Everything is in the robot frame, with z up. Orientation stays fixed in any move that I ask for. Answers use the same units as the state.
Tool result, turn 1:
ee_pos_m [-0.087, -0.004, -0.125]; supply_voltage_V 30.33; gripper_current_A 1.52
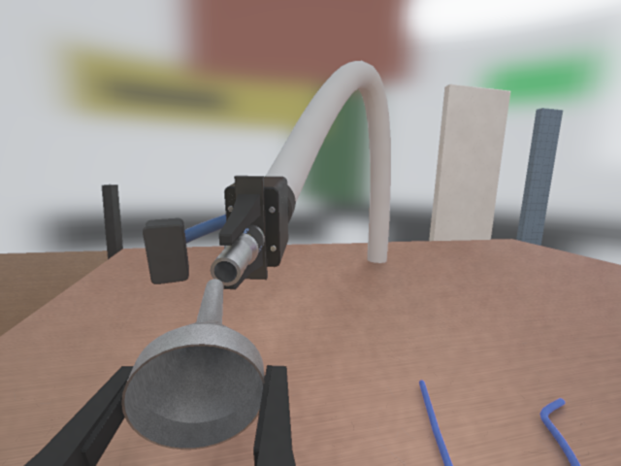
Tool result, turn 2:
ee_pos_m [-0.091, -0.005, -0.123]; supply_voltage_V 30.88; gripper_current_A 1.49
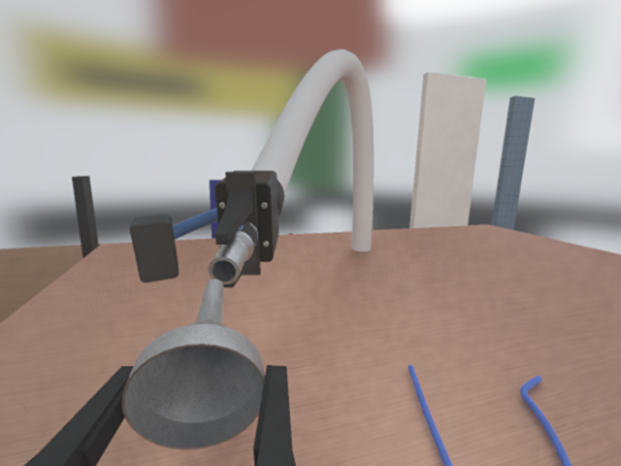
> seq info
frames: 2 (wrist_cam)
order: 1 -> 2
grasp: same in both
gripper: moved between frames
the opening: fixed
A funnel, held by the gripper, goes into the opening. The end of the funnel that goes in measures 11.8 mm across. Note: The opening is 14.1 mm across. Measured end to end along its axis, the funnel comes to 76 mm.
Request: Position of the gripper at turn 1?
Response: [-0.087, -0.004, -0.125]
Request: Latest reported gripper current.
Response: 1.49 A
